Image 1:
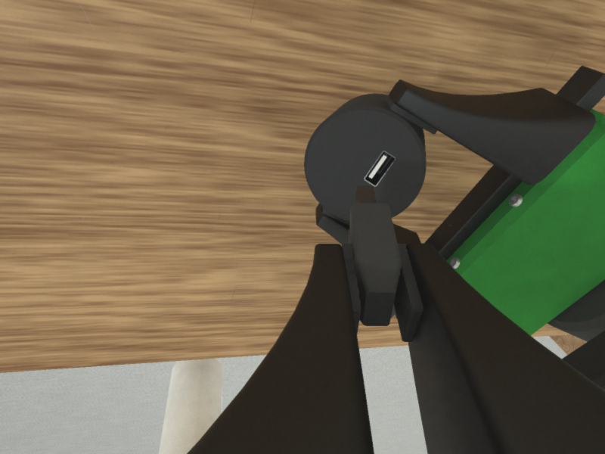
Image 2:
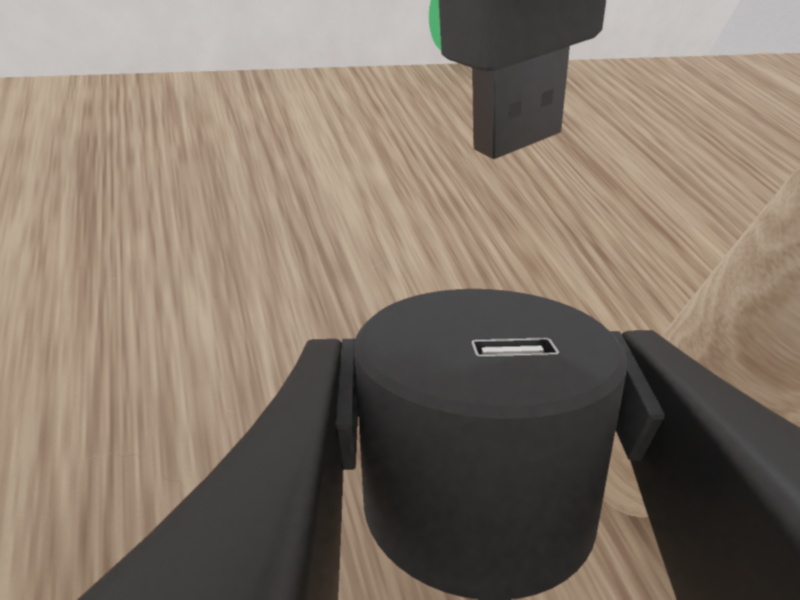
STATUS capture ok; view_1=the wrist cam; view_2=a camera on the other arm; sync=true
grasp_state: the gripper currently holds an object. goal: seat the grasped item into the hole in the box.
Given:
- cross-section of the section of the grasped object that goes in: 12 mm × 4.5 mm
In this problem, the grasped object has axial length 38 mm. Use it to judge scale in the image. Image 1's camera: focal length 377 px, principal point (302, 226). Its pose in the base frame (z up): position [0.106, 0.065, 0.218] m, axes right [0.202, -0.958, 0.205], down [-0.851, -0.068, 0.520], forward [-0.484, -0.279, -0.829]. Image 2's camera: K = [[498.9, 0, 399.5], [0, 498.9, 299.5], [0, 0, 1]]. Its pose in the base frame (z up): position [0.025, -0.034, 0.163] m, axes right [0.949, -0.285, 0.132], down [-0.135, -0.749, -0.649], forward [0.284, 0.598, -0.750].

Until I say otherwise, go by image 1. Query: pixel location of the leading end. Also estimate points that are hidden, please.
(363, 202)

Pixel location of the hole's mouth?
(379, 169)

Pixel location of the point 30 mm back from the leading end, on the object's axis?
(374, 281)

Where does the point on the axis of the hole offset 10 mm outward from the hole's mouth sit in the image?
(376, 177)

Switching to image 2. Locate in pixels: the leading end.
(517, 141)

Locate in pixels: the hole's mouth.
(514, 347)

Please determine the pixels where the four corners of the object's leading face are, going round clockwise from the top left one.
(472, 150), (539, 124), (562, 133), (493, 161)

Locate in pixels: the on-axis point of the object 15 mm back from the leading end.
(522, 19)

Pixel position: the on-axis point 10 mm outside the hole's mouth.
(518, 288)

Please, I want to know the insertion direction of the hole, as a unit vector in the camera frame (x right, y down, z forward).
[0.02, 0.92, 0.38]

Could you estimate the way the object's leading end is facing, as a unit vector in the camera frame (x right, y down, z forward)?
[0.11, 0.75, 0.65]

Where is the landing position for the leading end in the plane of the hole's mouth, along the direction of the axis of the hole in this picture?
(503, 343)

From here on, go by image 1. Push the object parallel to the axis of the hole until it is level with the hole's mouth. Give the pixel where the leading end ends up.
(374, 170)

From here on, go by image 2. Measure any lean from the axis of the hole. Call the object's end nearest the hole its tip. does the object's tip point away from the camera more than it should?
yes

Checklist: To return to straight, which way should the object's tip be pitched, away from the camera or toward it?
The tip should be pitched 19° toward the camera.

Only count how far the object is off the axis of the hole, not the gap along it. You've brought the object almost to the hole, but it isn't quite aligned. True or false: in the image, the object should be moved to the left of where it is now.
False

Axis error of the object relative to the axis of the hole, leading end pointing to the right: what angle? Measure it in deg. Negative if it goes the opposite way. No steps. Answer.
1

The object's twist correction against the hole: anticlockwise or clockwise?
The twist correction is clockwise.

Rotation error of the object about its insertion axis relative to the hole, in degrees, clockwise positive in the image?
-28

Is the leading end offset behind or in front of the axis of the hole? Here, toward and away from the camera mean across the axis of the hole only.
behind

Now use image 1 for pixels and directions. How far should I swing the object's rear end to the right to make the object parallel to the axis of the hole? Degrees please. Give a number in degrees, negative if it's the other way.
-16
